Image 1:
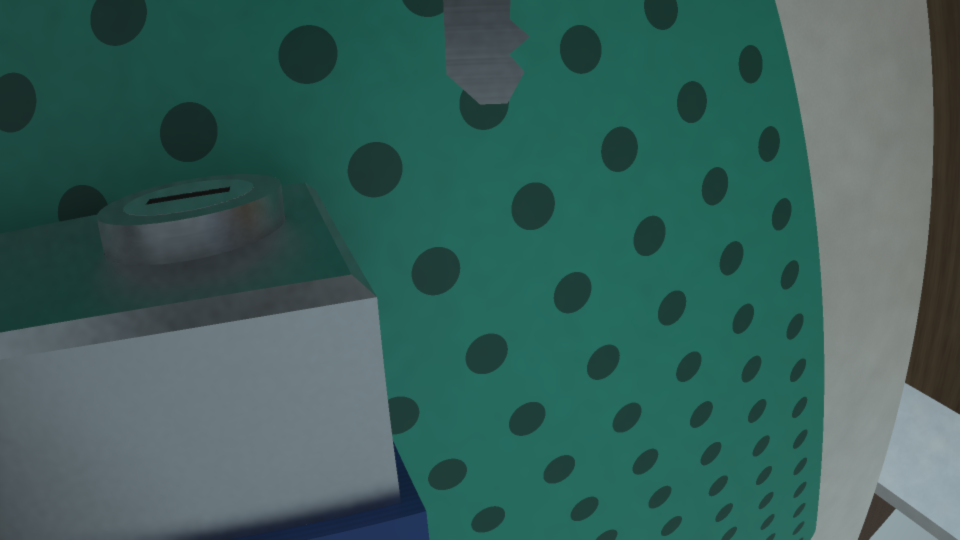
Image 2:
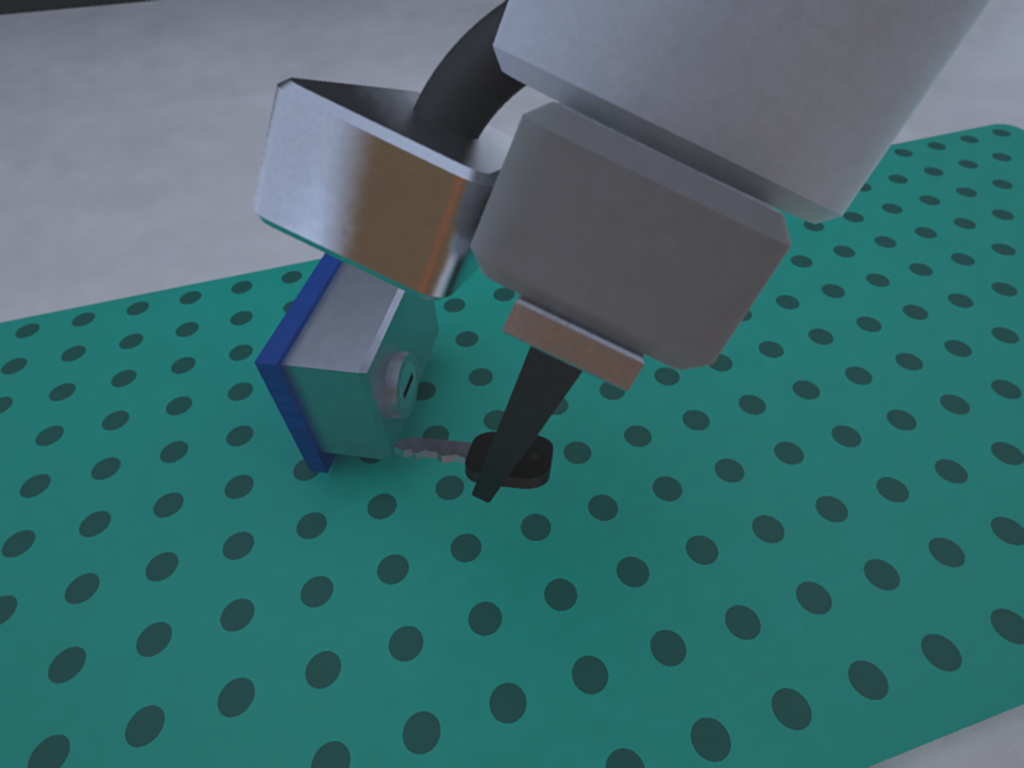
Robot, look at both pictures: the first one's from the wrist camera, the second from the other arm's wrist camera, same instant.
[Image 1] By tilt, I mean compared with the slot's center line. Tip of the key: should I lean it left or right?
Left.

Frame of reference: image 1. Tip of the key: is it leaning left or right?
Right.

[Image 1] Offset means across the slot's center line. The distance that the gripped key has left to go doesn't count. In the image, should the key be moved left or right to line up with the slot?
Left

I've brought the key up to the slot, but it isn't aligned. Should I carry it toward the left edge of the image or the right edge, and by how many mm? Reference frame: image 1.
The left edge, 32 mm

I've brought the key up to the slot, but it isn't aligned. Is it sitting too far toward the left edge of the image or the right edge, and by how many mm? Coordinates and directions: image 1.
The right edge, 32 mm
